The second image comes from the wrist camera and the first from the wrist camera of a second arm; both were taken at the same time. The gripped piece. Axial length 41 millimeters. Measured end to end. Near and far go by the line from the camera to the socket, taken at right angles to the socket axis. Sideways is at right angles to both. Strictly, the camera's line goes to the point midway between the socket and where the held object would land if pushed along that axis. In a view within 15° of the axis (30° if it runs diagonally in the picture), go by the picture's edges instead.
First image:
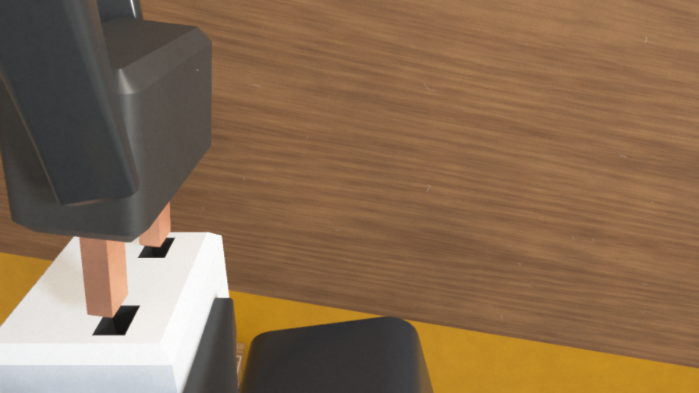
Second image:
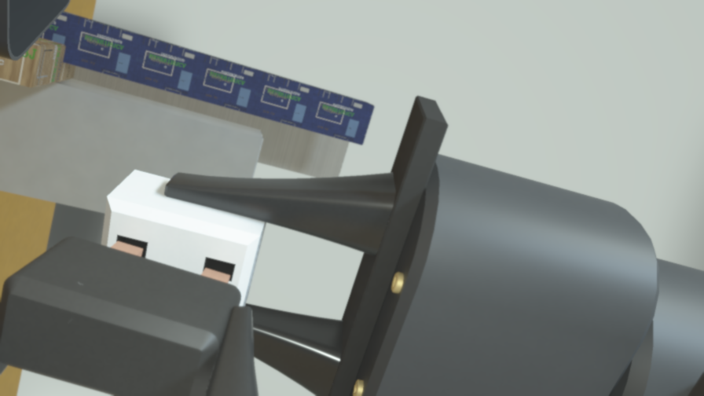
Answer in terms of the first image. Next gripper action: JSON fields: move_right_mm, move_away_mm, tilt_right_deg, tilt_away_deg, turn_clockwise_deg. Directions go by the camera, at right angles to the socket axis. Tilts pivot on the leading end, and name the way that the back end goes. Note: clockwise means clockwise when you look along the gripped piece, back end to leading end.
{"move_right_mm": 0.4, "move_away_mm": 0.1, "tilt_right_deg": -7, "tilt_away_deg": 1, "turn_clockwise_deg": -2}

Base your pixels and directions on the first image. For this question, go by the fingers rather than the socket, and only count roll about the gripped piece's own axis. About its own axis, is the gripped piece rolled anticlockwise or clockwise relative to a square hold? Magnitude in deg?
16.4 deg clockwise
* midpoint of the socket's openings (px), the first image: (138, 280)
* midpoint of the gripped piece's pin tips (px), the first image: (134, 269)
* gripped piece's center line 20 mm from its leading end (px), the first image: (128, 167)
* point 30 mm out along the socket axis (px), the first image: (106, 124)
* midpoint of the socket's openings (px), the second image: (175, 258)
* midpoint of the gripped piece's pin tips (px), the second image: (173, 264)
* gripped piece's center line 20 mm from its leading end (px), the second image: (142, 301)
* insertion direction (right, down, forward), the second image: [0.01, -0.39, 0.92]
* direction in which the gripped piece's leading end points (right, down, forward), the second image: [0.02, -0.28, 0.96]
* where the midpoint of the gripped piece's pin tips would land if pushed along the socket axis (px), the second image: (176, 259)
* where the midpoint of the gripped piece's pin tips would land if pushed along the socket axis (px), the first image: (136, 281)

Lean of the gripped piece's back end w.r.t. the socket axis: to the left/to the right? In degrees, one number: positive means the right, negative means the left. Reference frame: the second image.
-4.1

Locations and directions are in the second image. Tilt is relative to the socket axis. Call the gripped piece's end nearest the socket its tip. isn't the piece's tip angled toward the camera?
no
